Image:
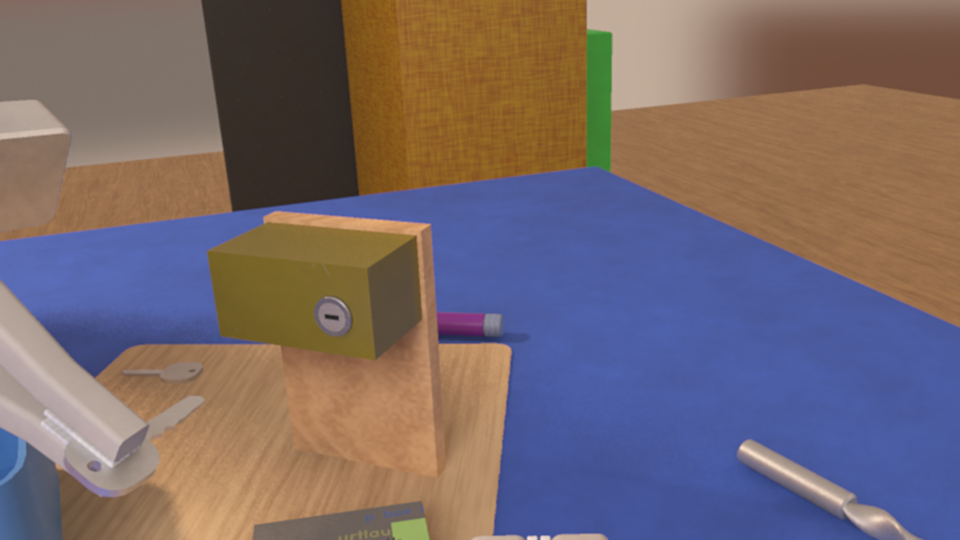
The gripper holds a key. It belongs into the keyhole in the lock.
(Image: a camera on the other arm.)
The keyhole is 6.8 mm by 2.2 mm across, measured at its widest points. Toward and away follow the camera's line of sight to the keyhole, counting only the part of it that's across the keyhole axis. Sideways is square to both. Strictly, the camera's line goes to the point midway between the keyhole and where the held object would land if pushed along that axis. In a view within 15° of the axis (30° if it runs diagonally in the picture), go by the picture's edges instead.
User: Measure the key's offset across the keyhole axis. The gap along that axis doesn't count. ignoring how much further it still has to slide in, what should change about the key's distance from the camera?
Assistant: make it closer
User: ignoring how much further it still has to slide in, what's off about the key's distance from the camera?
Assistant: it's too far
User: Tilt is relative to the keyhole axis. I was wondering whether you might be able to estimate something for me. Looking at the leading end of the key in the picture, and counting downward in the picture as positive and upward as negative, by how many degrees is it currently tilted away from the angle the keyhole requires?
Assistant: +1.8°
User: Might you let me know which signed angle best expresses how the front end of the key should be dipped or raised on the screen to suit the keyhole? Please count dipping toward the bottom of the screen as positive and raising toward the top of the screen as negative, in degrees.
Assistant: -1.8°
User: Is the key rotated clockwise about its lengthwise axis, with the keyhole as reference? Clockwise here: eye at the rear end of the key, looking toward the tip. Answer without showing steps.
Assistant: yes
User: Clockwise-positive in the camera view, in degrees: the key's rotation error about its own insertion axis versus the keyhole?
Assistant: 31.1°
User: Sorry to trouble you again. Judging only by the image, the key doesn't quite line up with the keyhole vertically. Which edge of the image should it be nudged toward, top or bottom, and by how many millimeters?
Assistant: Bottom, 3 mm
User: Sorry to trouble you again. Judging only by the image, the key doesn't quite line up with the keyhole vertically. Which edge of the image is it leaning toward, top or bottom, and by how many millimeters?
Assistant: Top, 3 mm
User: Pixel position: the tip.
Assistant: [202, 399]
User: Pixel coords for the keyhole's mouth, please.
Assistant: [331, 317]
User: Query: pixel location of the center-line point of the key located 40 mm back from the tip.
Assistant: [107, 460]
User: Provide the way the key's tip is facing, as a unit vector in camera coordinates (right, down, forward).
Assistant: [0.39, -0.30, 0.87]
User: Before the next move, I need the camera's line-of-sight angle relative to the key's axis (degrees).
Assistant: 49.3°
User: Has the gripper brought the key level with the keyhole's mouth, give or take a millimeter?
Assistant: no
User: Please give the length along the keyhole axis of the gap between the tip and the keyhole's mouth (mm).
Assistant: 74 mm
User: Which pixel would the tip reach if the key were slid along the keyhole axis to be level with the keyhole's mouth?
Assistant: [323, 314]
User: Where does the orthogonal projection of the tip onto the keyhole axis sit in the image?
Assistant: [211, 403]
